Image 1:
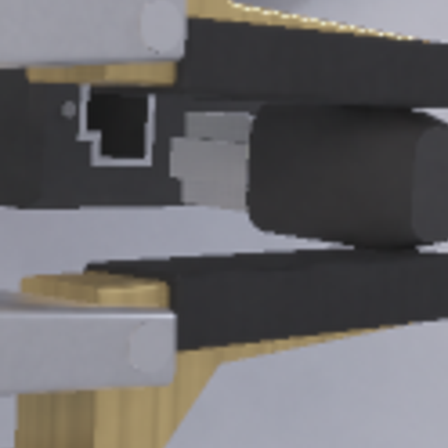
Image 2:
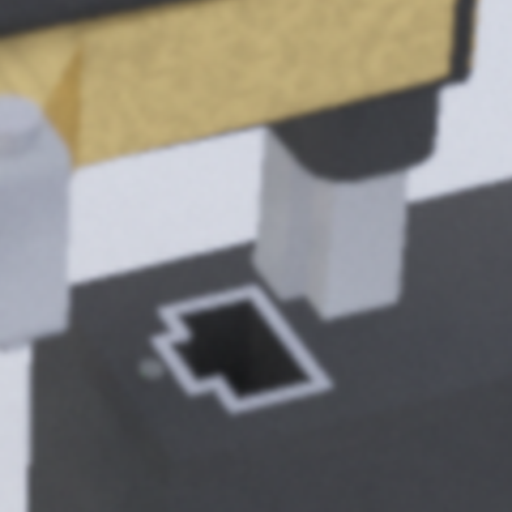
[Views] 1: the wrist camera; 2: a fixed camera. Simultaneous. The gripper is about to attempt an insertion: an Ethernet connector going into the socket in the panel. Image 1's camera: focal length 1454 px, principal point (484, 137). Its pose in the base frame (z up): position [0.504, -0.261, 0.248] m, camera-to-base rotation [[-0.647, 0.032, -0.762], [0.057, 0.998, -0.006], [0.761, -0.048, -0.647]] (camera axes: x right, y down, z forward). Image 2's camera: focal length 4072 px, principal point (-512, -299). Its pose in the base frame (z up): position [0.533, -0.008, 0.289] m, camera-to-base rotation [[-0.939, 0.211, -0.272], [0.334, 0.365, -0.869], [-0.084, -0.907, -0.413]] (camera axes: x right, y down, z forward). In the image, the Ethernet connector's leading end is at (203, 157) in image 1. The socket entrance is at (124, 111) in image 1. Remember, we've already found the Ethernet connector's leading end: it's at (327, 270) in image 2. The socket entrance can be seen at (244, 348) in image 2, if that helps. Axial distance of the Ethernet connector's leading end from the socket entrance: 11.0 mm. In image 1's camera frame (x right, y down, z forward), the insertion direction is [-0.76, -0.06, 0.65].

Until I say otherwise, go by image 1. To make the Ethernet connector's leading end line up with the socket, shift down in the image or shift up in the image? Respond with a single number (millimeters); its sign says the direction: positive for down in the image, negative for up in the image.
-4.8
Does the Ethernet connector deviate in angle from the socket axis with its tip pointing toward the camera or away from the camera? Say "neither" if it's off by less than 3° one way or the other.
neither
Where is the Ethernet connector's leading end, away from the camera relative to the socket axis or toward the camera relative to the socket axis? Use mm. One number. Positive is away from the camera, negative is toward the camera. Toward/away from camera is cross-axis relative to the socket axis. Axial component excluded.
4.9
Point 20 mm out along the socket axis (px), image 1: (223, 120)
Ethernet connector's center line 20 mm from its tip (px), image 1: (311, 169)
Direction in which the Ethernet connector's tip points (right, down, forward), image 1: [-0.77, -0.07, 0.64]
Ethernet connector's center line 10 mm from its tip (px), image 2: (335, 173)
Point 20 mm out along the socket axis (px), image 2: (254, 160)
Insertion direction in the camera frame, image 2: [0.05, 0.86, 0.51]
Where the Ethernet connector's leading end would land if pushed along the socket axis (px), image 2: (320, 372)
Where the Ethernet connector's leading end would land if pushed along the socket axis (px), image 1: (151, 151)
